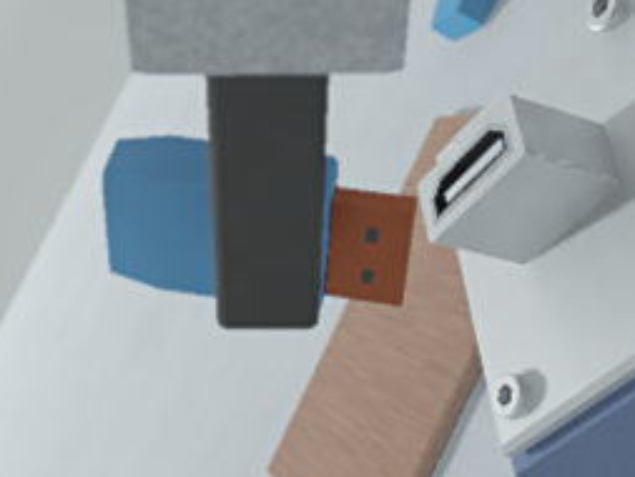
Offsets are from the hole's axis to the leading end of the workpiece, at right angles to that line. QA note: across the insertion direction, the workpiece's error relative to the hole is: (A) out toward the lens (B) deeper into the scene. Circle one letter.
A
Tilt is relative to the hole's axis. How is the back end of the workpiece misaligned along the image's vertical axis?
Tilted down
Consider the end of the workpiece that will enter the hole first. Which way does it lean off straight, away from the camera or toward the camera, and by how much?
Toward the camera, 33°
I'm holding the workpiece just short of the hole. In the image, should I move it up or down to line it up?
up
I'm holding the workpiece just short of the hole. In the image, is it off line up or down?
down
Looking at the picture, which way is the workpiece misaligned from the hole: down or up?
Down
